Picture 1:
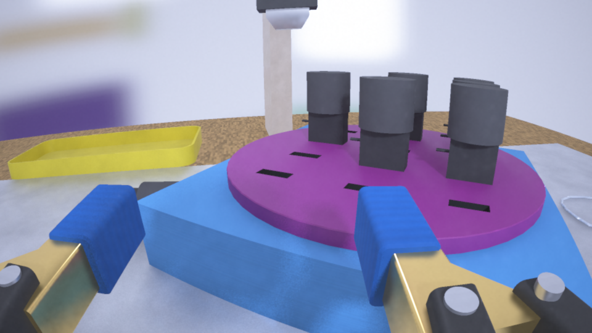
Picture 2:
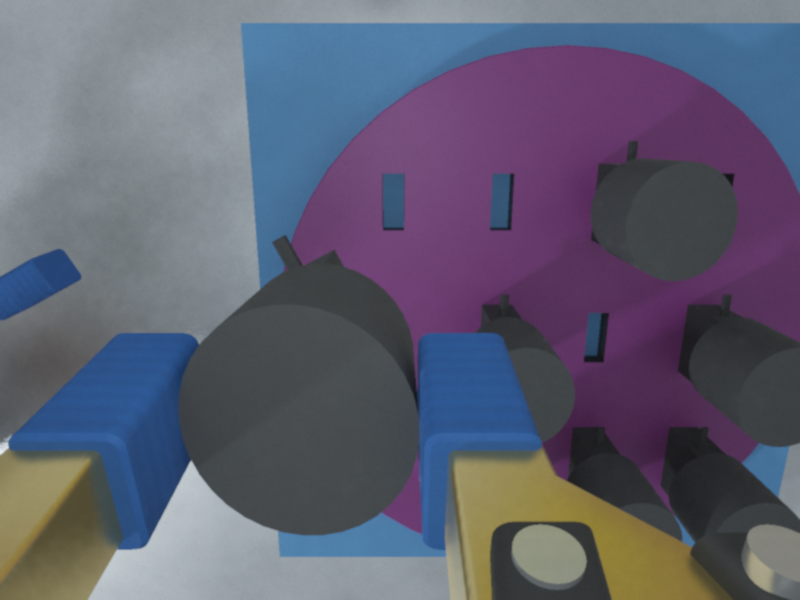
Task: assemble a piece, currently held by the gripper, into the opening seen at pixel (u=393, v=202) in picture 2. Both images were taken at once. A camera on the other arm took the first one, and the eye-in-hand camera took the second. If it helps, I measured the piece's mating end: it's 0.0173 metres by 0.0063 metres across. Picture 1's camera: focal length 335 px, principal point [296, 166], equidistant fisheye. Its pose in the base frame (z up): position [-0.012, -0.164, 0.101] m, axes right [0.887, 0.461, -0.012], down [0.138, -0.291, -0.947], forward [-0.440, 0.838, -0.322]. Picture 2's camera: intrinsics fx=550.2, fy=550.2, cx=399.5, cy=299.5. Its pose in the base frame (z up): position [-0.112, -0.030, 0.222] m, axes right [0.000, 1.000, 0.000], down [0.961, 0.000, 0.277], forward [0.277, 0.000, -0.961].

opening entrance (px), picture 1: [274, 173]
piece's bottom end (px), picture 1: [288, 29]
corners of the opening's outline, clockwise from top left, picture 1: [255, 172], [262, 168], [294, 173], [287, 178]
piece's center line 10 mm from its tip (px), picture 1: [287, 5]
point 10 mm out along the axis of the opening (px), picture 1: [273, 153]
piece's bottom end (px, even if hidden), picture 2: [346, 306]
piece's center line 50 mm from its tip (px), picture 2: [305, 410]
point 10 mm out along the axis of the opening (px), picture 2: [393, 206]
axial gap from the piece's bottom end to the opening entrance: 67 mm
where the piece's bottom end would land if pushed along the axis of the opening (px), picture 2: [365, 246]
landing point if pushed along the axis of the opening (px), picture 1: [291, 184]

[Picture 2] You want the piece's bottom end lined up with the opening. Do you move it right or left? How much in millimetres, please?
right, 9 mm

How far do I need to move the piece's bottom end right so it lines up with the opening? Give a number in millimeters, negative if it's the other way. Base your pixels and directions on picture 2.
+9

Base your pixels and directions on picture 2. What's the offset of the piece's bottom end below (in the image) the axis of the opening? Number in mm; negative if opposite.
+14

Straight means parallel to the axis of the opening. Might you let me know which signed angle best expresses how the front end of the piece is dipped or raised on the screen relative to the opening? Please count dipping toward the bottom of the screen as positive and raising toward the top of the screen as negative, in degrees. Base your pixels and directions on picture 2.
+3°

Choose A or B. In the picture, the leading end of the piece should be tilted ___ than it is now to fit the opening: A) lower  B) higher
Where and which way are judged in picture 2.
B

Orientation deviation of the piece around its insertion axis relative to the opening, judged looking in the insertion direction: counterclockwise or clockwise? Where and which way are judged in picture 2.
counterclockwise

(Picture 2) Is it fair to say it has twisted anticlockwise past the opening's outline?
Yes

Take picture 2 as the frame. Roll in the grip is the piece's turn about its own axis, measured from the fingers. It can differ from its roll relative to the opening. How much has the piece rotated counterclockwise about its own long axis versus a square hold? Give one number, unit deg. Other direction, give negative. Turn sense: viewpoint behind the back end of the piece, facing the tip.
+27

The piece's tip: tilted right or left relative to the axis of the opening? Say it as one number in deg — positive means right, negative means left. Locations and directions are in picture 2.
0
